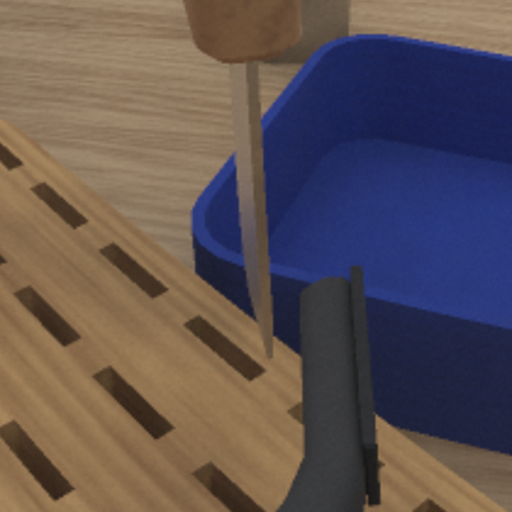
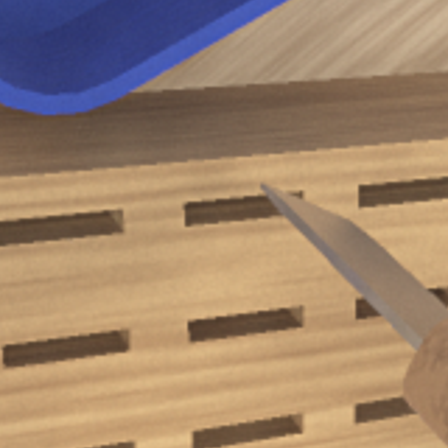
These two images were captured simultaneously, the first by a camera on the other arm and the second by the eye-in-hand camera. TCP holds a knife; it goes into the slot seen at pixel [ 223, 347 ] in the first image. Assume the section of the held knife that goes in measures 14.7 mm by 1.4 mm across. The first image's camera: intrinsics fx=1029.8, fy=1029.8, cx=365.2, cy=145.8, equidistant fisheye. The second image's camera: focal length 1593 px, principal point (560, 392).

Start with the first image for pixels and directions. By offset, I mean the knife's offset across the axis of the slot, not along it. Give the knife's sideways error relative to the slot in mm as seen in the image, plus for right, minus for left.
+6 mm
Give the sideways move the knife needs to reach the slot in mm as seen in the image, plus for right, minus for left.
-6 mm
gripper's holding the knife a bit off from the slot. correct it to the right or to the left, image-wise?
to the left
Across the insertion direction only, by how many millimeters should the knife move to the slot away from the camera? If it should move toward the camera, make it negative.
+3 mm
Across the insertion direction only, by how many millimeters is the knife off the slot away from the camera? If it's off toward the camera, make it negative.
-3 mm
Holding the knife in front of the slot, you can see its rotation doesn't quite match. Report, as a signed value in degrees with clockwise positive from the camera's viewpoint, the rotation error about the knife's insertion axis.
+29 degrees
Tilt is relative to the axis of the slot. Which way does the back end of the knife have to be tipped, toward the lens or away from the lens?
Away from the lens
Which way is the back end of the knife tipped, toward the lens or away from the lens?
Toward the lens
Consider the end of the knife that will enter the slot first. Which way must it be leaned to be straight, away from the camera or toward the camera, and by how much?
Toward the camera, 3°
